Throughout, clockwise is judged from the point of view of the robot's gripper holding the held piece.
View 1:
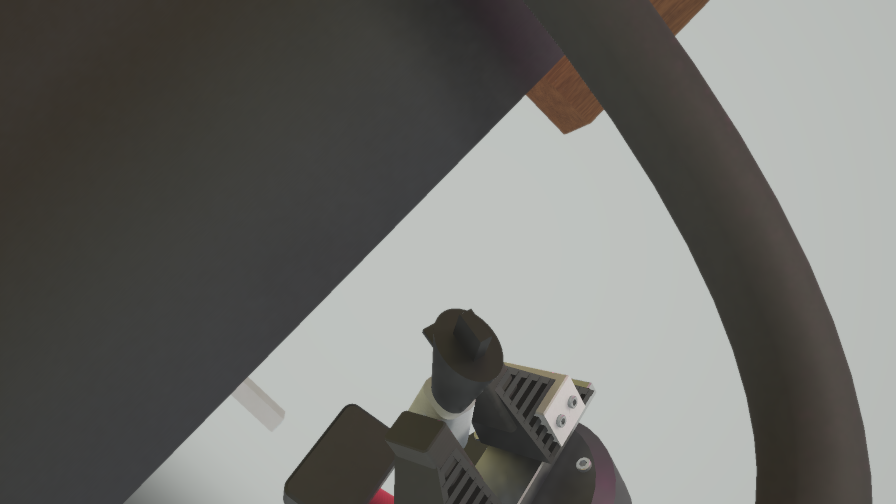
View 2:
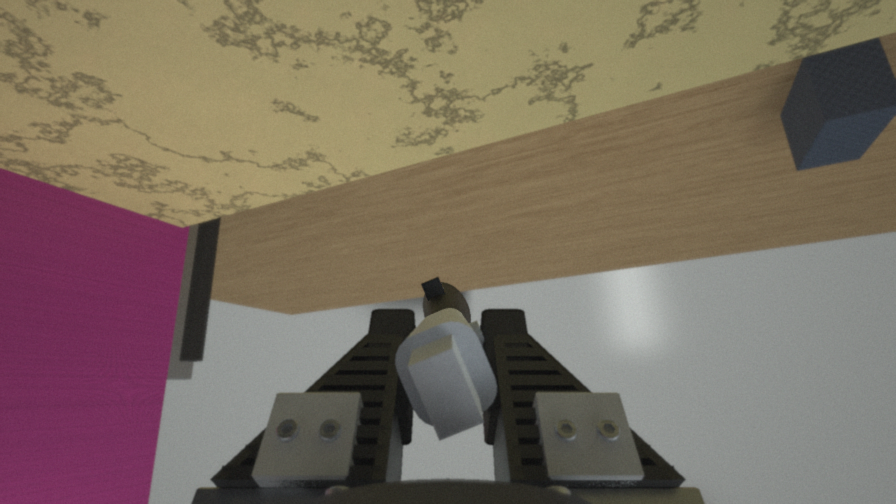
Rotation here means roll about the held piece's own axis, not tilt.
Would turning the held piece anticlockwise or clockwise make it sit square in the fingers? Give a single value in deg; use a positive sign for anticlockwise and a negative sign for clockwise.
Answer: -23
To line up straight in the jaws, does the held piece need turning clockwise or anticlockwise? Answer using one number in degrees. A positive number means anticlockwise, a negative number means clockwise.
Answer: -23
